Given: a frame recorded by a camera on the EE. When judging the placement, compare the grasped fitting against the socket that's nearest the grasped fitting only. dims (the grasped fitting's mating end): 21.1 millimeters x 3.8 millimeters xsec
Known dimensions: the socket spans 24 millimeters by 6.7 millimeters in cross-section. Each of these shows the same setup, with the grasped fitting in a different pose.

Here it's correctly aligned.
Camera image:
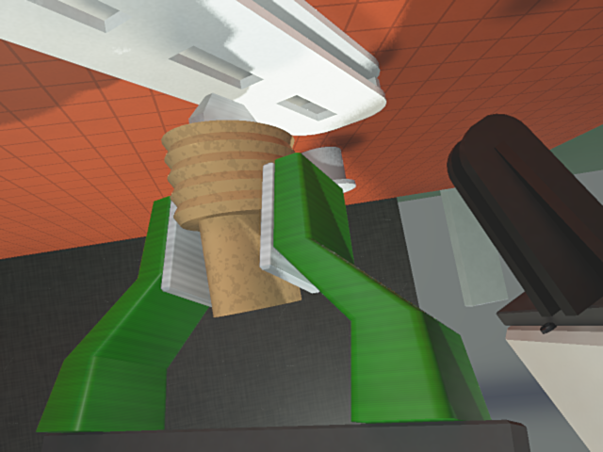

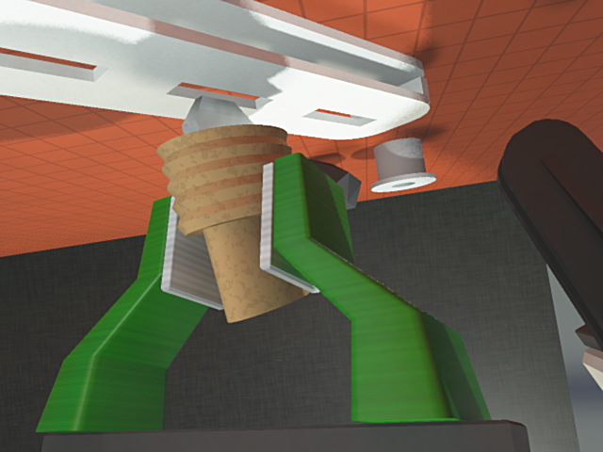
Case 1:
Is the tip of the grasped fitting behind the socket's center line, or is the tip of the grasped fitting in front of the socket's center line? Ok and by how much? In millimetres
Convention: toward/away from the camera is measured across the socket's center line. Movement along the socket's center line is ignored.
in front, 3.9 mm
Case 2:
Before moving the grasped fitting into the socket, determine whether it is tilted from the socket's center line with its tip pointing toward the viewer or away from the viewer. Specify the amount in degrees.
toward, 2.5°
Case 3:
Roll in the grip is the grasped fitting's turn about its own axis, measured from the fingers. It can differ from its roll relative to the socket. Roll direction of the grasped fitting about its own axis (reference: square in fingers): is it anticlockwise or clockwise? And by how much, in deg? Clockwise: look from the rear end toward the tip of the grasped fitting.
0.0°
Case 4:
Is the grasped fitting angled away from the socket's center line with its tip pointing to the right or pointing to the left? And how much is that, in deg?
left, 8.0°
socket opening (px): (223, 97)

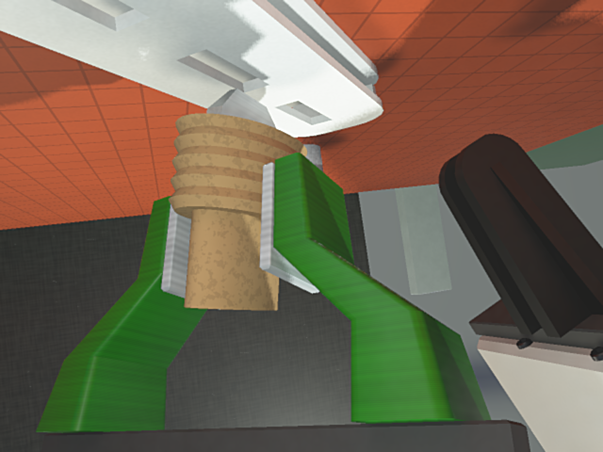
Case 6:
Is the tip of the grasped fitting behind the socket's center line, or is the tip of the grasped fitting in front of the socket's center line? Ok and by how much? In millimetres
behind, 5.7 mm
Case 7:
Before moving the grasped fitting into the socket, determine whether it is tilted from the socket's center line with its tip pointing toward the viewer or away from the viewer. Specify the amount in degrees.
away, 3.2°
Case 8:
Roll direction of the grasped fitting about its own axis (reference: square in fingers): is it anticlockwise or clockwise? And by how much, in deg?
clockwise, 1.1°
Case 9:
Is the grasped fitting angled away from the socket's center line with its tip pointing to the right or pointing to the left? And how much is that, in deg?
right, 11.2°
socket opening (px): (227, 73)

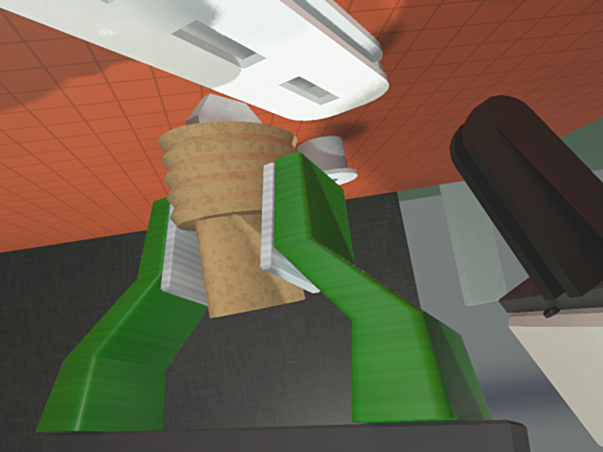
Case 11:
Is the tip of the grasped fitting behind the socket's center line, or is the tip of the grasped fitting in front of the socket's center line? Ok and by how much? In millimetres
behind, 1.2 mm
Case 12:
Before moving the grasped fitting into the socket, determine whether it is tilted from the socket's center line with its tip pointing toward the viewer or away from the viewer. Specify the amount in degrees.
0.0°
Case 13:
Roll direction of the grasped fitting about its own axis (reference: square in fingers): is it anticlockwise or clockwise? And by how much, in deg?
anticlockwise, 6.4°
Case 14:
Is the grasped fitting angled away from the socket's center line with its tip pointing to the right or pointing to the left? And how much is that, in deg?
0.0°
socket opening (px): (223, 47)

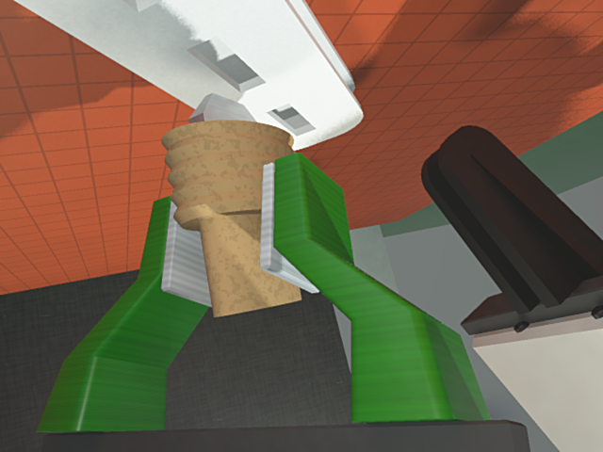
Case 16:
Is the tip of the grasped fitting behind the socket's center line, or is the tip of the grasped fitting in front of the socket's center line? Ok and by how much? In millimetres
behind, 1.3 mm
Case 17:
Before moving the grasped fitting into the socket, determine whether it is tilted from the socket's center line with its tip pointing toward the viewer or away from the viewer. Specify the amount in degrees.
toward, 3.9°
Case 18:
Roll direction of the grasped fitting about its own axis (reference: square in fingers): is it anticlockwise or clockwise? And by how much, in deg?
0.0°
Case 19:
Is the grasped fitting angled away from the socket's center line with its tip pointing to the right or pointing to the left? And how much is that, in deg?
right, 3.5°
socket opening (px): (230, 67)

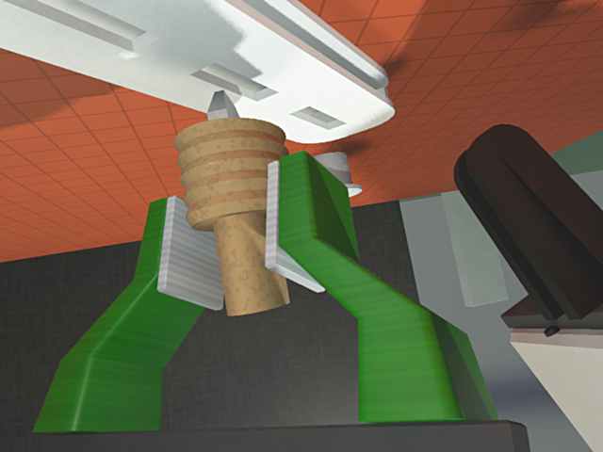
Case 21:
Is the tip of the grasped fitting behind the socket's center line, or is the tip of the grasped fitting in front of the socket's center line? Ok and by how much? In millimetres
in front, 5.0 mm
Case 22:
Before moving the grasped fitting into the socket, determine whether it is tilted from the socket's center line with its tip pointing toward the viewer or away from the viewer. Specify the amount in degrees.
toward, 1.9°
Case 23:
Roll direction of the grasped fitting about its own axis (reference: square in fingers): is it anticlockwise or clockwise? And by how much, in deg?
clockwise, 24.7°
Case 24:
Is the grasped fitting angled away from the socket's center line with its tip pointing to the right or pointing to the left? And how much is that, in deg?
right, 0.4°
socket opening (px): (238, 84)

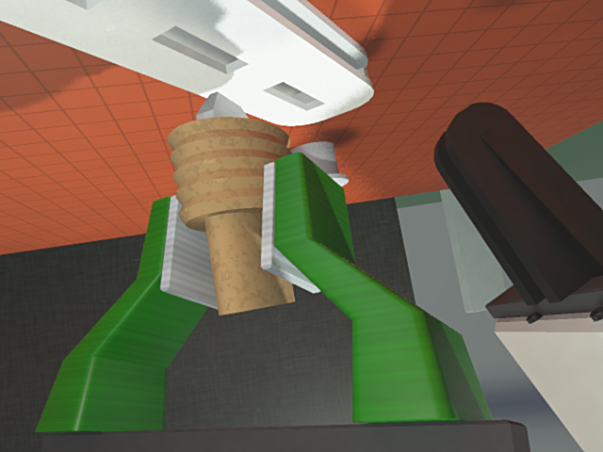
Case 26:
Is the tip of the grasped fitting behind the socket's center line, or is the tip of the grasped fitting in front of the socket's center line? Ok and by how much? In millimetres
in front, 0.5 mm
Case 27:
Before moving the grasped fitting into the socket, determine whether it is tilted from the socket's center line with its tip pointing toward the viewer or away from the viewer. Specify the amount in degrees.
0.0°
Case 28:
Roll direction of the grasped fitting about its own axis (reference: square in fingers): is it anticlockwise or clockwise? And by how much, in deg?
clockwise, 10.8°
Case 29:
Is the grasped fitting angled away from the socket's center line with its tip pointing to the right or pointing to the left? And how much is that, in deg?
0.0°
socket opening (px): (204, 52)

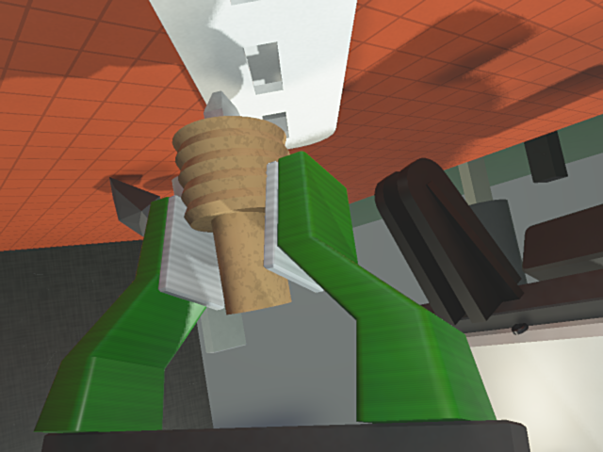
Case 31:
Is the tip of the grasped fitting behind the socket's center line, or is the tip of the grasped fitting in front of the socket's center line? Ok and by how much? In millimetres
in front, 0.4 mm
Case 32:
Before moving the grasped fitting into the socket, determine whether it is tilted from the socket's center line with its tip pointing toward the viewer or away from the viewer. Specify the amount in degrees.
0.0°
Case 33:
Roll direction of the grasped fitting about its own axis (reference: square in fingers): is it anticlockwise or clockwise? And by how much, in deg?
clockwise, 21.0°
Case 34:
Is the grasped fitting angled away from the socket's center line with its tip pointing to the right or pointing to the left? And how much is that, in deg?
0.0°
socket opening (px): (265, 71)
